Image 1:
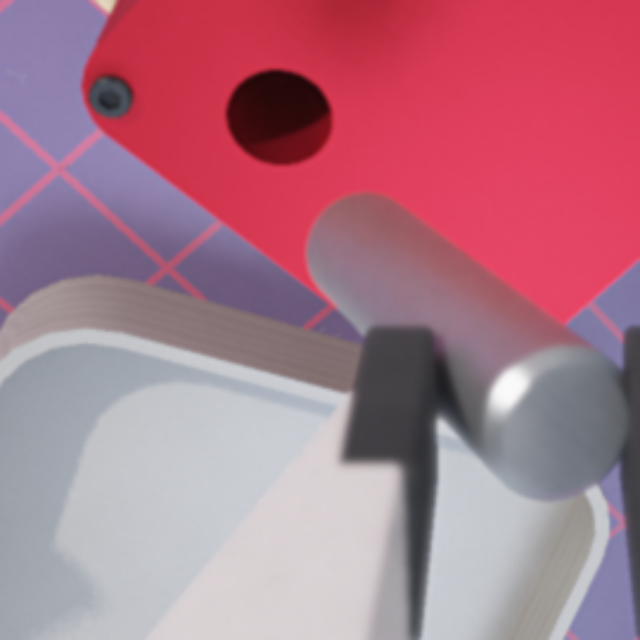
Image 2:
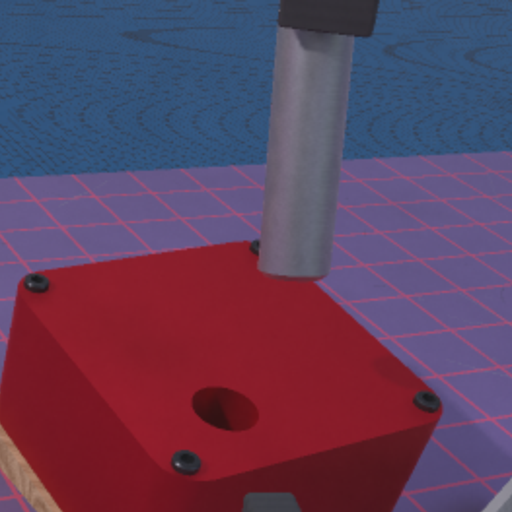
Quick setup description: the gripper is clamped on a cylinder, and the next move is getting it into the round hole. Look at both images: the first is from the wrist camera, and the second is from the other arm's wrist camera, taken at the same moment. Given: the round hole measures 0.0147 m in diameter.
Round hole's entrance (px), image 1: (279, 118)
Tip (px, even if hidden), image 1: (360, 246)
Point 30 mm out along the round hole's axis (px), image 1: (258, 226)
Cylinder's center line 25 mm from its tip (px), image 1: (423, 302)
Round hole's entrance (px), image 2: (225, 408)
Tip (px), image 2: (293, 276)
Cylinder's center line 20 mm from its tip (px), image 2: (302, 175)
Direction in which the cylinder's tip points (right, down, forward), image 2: [-0.02, 0.94, 0.33]
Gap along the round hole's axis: 28.1 mm
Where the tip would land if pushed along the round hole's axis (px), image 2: (254, 383)
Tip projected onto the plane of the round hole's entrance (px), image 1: (369, 145)

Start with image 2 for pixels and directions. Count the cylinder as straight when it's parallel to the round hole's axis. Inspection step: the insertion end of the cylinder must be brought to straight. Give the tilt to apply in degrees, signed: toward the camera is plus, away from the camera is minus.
-19°

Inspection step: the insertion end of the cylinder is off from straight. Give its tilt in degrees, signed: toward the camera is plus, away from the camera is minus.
19°

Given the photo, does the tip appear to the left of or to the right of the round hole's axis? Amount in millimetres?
4.1 mm right

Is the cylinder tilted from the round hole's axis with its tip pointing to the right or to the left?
Right

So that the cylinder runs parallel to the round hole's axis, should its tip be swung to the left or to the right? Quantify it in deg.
14 deg left

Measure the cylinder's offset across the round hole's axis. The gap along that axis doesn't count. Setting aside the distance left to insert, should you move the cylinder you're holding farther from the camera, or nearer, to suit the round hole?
Nearer

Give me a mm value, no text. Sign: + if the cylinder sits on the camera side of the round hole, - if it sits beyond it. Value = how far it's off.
-12.1
